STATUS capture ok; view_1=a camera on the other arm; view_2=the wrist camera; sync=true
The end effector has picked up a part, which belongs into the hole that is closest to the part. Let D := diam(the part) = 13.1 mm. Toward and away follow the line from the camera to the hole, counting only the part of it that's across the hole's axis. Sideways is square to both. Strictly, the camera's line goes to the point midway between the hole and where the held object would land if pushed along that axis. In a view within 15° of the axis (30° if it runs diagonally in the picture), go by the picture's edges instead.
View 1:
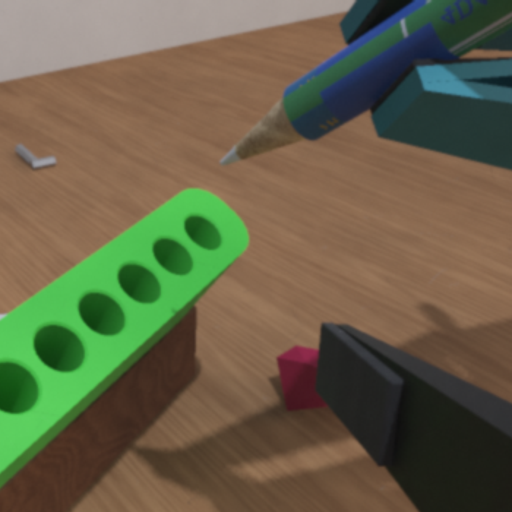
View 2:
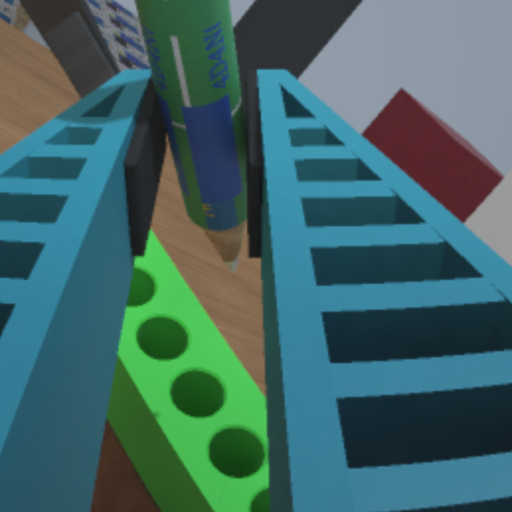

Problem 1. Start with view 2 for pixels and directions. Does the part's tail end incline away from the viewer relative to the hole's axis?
No
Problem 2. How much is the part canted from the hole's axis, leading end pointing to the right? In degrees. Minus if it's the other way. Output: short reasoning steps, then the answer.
Leading end at (233, 269)
50 mm back along its center line: (202, 109)
If it were straight, that would be at (289, 88)
The difference has a component of 74.7 px to the left
At about 6.04 px/mm, that's 74.7 / 6.04 = 12.4 mm
Its tail end leans asin(12.4 / 50) = 14° that way, so its leading end points to the right
So: 14
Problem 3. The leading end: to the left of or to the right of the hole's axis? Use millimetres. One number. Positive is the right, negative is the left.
-1.3
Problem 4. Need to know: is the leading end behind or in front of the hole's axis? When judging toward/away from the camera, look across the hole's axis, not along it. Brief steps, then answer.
View 2: leading end at (233, 269), hole at (198, 392)
View 1: leading end at (221, 163), hole at (140, 282)
Let g be the gap along the axis, d the offset away from view 2's camera, and s the offset to the right in view 2
s ≈ -1.3 mm
In view 2 it looks 27.7 mm out along the axis: 0.48 g + 0.88 d + 0.01 s = 27.7
In view 1 it looks 34.8 mm out along the axis: 0.73 g - 0.39 d + 0.56 s = 34.8
Solving: g = 50.7 mm, d = 3.8 mm
So: Behind
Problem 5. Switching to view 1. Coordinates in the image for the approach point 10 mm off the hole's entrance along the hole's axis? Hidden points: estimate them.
(156, 262)
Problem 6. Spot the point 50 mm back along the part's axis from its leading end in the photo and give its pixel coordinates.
(409, 46)
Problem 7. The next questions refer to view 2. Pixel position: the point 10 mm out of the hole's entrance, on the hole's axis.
(203, 375)
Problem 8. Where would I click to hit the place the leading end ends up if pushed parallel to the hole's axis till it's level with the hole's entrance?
(197, 379)
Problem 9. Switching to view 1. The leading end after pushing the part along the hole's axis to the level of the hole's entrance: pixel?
(129, 283)
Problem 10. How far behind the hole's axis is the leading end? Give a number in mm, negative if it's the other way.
-3.2
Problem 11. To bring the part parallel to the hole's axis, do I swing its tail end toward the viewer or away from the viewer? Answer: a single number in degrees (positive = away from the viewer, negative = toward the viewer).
6
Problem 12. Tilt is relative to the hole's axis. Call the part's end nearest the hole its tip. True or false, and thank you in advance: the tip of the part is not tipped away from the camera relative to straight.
False
